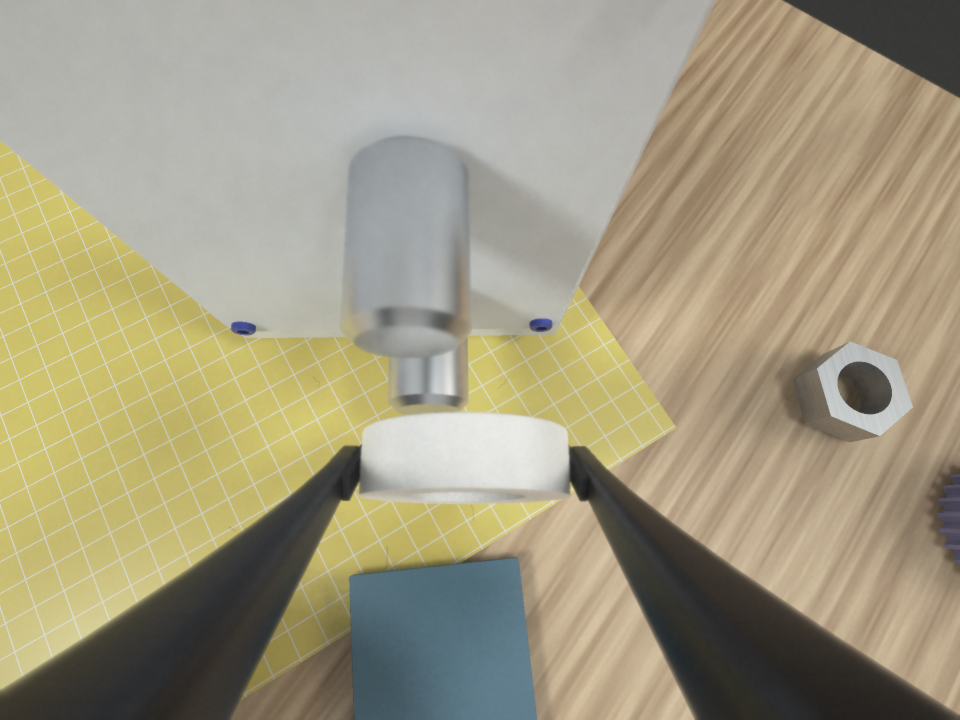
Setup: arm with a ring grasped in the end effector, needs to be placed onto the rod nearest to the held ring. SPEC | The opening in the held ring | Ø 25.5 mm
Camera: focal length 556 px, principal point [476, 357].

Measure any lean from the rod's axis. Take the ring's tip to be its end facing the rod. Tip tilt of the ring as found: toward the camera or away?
As found, the tip is tilted 2° away from the camera.
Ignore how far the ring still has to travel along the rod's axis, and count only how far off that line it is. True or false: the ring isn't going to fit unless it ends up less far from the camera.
False
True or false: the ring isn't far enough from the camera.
True
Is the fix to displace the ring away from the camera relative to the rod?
Yes
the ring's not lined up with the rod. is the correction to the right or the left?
to the left
